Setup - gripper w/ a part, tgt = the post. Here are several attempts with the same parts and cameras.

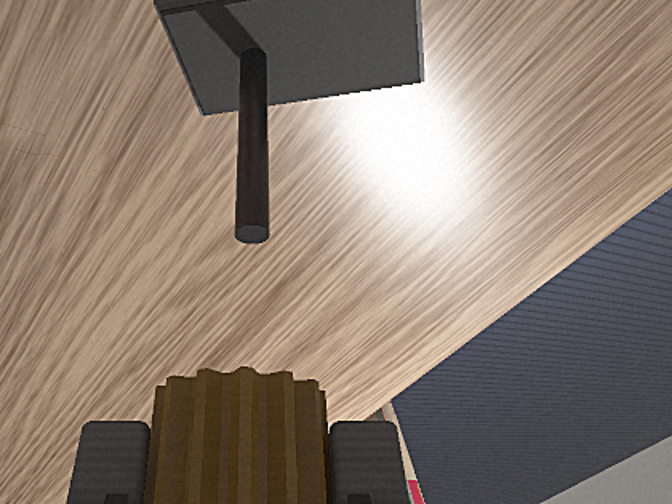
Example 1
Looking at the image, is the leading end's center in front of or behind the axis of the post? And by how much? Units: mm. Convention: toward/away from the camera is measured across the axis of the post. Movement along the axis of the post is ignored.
0.7 mm behind

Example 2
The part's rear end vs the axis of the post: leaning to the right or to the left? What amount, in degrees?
0°

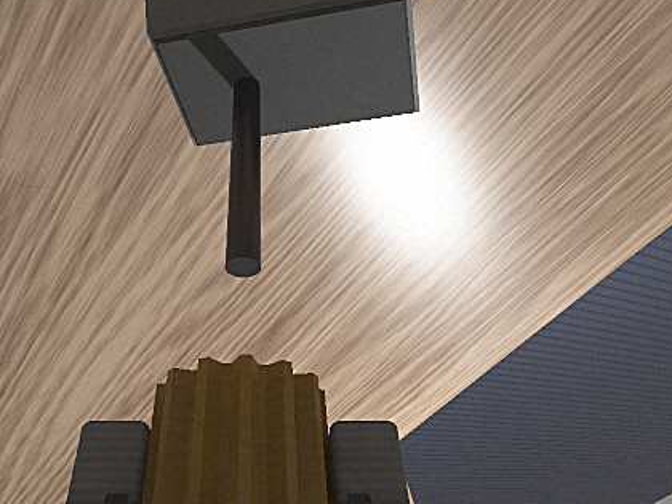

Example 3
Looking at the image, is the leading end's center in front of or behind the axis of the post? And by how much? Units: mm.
0.0 mm

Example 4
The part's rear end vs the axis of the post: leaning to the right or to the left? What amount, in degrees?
0°

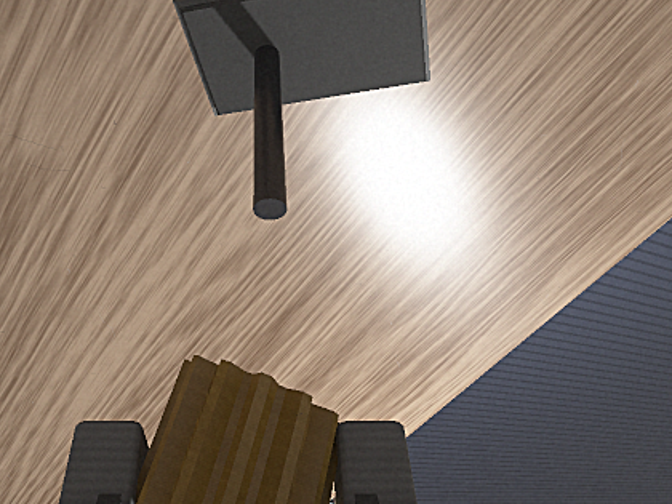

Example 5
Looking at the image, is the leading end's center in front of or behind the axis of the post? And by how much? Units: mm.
2.3 mm behind

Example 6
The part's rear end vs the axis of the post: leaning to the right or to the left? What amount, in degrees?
19° left

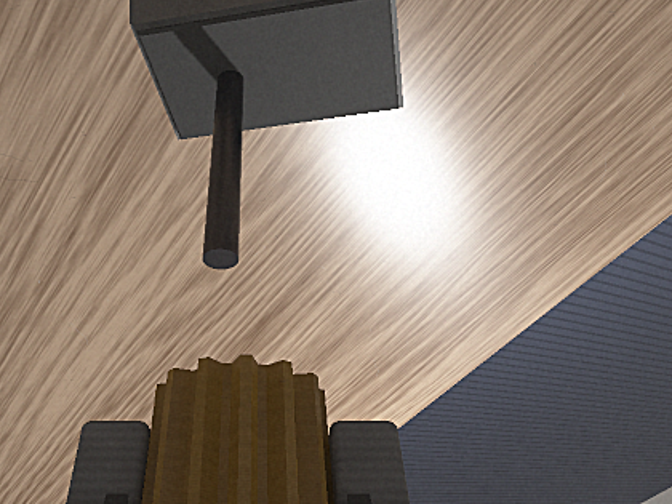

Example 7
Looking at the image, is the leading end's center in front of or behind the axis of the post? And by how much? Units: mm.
1.5 mm behind

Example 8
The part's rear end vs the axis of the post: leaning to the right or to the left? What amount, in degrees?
0°

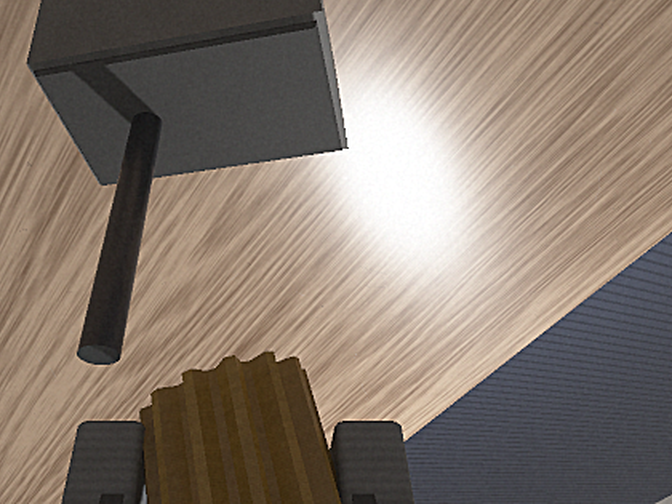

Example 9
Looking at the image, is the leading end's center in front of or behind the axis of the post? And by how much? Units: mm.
2.6 mm behind

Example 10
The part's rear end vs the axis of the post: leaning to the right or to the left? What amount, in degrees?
14° right

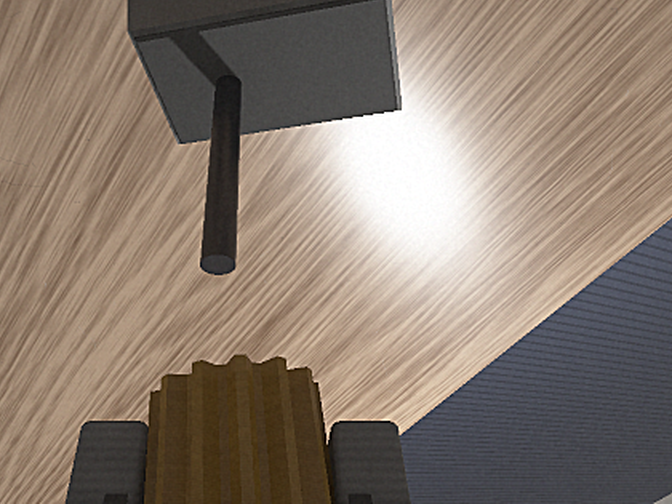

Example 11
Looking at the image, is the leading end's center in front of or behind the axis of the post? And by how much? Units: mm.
0.2 mm behind

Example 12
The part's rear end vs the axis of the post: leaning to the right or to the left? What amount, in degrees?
5° right

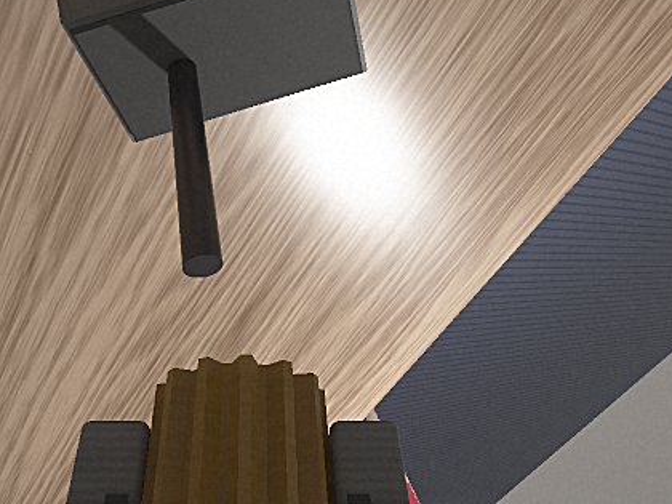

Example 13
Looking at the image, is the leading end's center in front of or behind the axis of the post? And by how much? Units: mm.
11.8 mm behind

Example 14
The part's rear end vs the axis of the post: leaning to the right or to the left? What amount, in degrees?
10° left

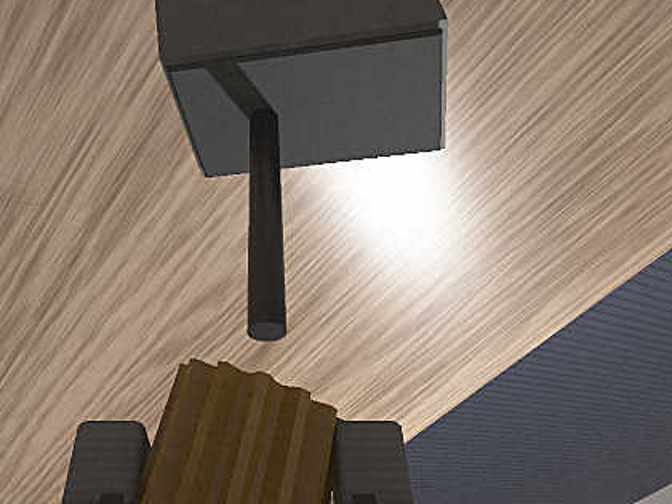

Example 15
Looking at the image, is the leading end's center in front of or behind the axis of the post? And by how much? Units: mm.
0.2 mm behind

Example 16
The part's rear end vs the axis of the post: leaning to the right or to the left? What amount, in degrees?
16° left
